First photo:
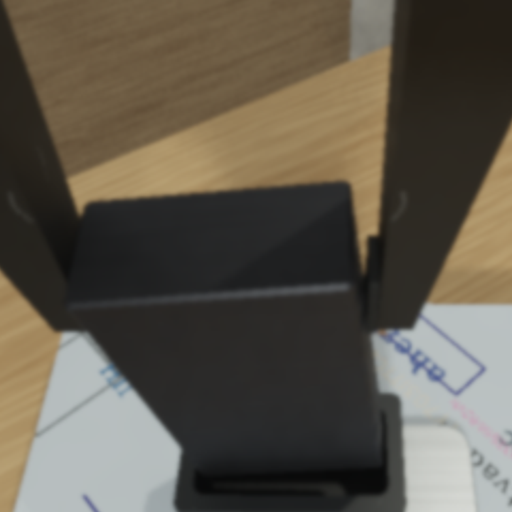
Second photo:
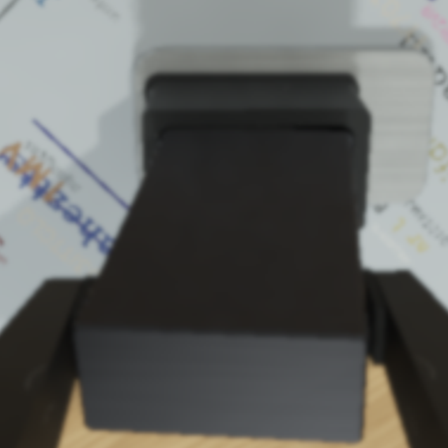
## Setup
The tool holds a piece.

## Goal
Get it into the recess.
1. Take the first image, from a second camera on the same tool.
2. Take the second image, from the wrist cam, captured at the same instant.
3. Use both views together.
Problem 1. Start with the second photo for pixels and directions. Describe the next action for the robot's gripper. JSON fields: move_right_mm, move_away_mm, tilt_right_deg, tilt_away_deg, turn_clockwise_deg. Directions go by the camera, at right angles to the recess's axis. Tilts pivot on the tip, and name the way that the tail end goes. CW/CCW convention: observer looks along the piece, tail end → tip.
{"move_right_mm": -0.2, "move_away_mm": 2.6, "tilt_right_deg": 7, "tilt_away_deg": -4, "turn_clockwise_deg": 1}
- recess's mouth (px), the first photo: [292, 449]
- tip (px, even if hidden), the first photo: [291, 431]
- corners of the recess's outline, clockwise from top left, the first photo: [202, 405], [386, 406], [389, 496], [191, 495]
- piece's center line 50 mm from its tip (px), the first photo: [255, 344]
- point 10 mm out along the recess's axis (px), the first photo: [291, 432]
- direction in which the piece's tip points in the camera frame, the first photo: [0.10, 0.53, 0.84]
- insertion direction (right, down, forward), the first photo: [-0.01, 0.61, 0.79]
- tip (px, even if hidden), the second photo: [256, 169]
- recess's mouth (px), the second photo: [256, 172]
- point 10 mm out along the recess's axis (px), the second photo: [257, 185]
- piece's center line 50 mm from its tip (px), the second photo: [239, 268]
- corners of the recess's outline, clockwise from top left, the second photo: [158, 126], [354, 125], [350, 216], [161, 217]
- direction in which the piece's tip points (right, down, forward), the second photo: [0.10, -0.43, 0.90]
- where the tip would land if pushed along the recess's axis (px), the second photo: [255, 163]
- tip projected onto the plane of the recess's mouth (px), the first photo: [292, 440]
